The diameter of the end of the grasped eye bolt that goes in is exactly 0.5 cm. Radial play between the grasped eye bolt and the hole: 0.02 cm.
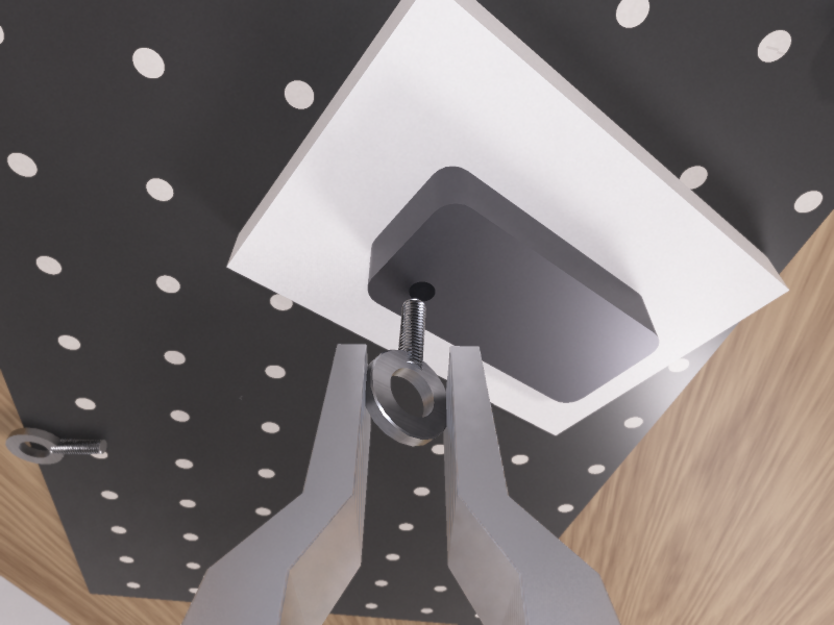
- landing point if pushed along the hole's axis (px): x=414, y=298
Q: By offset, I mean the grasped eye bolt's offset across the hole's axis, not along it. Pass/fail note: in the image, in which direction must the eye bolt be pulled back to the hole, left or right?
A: Right
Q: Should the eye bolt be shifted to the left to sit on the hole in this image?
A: No
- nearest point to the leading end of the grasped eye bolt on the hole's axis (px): x=422, y=299
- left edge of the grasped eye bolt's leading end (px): x=402, y=305
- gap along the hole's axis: 2.3 mm
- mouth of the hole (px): x=422, y=291
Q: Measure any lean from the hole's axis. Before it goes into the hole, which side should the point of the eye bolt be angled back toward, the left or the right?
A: It should be angled back toward the left.
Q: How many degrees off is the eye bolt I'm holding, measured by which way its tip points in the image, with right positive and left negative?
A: 3°
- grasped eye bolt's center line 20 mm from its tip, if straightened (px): x=413, y=381
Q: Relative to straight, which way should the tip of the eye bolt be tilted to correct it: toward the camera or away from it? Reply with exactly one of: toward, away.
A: away
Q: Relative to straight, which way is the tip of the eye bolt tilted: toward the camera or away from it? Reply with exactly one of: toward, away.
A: toward
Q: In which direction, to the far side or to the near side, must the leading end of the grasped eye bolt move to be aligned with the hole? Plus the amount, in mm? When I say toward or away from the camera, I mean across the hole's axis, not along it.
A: 1.9 mm to the near side
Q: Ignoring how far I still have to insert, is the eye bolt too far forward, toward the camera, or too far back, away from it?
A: It's too far back.
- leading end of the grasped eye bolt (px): x=414, y=306
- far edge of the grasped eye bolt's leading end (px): x=414, y=314
